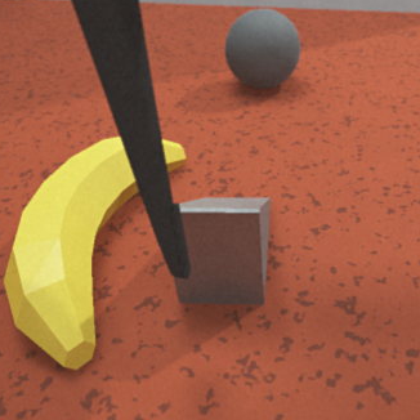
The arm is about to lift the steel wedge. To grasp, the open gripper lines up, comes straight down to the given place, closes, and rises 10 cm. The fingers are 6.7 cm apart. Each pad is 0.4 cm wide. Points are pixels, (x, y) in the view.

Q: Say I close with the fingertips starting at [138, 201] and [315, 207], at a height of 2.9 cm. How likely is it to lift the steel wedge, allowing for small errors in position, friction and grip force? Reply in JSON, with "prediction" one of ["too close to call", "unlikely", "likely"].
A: {"prediction": "too close to call"}
